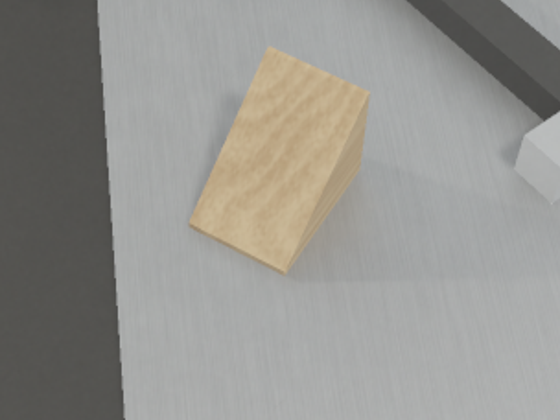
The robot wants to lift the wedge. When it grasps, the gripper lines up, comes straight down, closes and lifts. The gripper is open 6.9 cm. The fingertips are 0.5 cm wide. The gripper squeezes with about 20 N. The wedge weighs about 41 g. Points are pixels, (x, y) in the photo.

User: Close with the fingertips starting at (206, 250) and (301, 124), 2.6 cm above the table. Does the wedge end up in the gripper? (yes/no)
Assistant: no
